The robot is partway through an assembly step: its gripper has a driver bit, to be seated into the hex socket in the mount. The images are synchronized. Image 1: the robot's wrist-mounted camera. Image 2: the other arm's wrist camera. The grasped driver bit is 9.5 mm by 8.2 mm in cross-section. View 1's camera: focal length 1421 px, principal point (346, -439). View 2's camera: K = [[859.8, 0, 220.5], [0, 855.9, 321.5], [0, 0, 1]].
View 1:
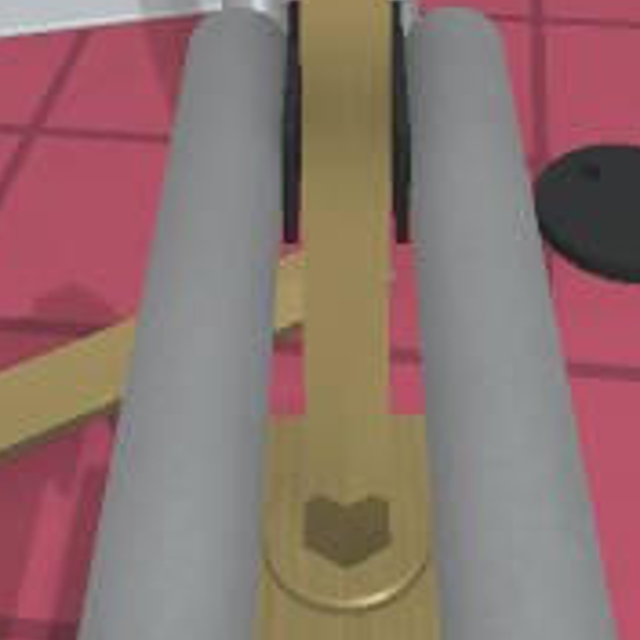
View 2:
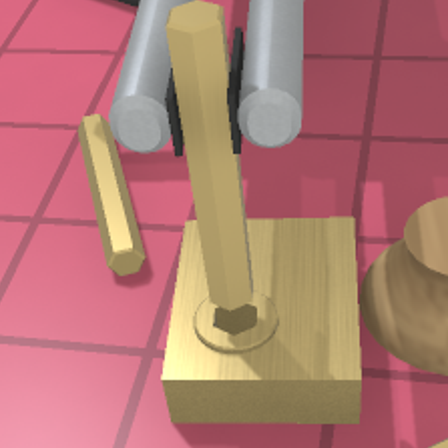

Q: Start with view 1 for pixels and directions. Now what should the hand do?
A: It's lined up and straight, so push it straight in.
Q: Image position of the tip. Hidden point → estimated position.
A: (346, 469)
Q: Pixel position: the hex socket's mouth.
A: (346, 523)
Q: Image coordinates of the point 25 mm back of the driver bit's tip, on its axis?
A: (346, 256)
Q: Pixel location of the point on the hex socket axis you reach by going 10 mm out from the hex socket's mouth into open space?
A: (345, 442)
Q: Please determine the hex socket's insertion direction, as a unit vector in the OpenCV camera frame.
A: [0.01, 0.97, 0.23]
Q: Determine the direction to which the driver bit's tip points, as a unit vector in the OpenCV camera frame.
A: [0.00, 0.97, 0.23]
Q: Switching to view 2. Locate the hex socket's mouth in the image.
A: (235, 317)
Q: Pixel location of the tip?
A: (232, 295)
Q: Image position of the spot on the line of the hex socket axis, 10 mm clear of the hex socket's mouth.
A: (231, 282)
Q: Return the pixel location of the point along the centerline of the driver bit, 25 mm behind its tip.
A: (218, 197)
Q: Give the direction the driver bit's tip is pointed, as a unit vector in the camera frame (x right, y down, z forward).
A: [0.10, 0.67, 0.73]
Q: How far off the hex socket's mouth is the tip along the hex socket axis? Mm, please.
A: 6.5 mm
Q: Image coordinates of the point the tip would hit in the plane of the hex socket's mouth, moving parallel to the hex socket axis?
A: (234, 317)
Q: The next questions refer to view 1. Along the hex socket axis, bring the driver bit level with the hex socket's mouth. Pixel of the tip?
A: (347, 522)
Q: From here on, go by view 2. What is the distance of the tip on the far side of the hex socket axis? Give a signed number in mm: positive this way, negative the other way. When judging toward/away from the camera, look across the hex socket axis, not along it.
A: -0.1
